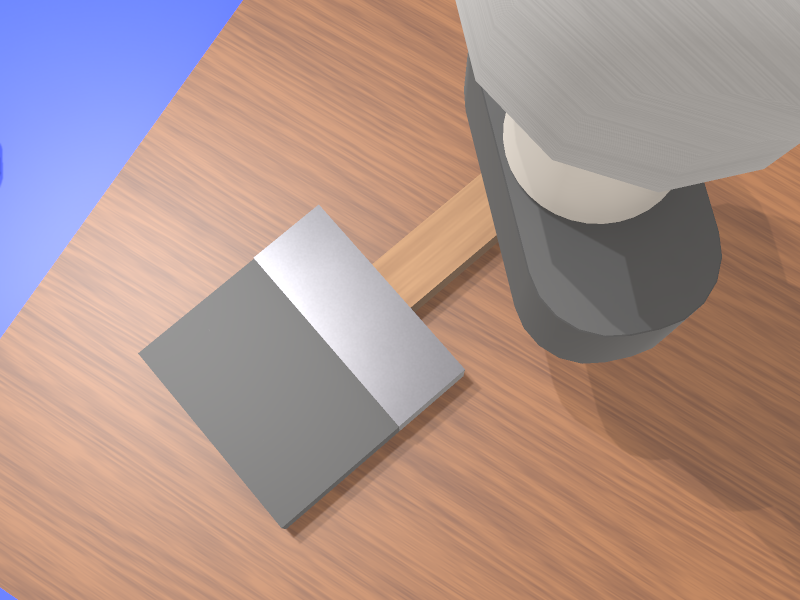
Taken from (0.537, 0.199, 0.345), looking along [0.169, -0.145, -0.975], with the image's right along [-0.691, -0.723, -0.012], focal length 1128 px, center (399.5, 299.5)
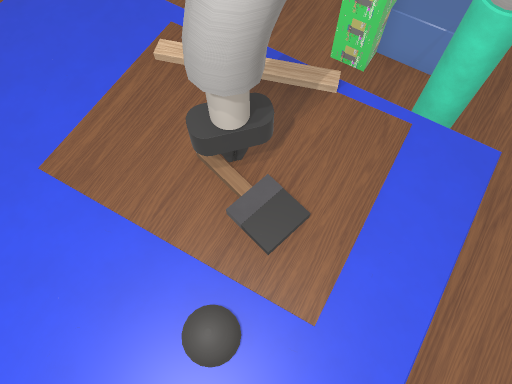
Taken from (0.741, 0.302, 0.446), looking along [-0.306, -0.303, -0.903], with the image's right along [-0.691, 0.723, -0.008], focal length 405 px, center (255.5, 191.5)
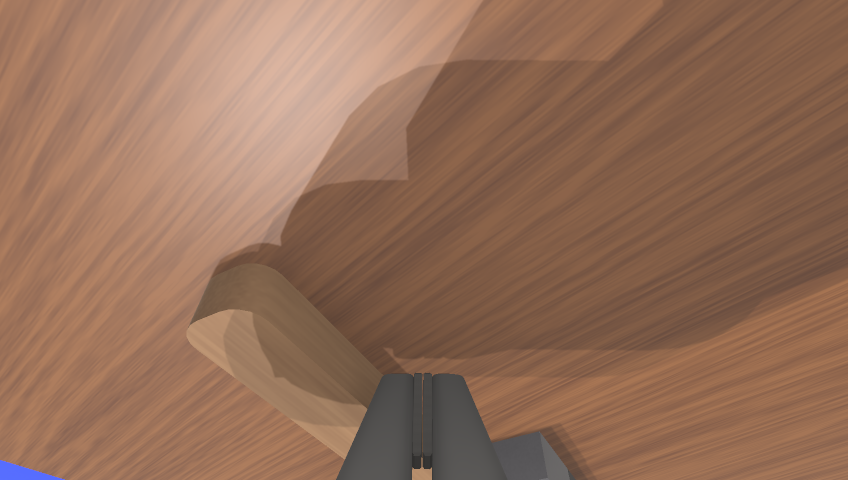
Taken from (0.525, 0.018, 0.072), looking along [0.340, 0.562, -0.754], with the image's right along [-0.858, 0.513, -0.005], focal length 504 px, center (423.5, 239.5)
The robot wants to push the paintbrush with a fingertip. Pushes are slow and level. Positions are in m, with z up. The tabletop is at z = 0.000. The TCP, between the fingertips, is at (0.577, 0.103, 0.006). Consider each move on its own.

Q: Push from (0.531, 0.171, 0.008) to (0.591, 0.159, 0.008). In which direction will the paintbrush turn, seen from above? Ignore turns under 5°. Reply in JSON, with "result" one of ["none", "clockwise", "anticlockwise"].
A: {"result": "none"}

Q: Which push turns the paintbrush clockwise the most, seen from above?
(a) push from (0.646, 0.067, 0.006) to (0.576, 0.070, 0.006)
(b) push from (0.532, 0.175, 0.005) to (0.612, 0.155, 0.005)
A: (a)

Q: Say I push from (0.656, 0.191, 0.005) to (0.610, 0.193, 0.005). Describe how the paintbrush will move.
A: It slides, and turns counterclockwise by about 20° (seen from above).

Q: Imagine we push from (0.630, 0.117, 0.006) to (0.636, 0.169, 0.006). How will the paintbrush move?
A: It slides, and turns counterclockwise by about 20° (seen from above).

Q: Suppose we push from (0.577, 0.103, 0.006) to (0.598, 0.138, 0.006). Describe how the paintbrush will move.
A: It slides, and turns counterclockwise by about 15° (seen from above).

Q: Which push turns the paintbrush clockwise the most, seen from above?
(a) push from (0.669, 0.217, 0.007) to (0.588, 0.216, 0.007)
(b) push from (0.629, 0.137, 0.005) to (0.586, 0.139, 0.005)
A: (b)
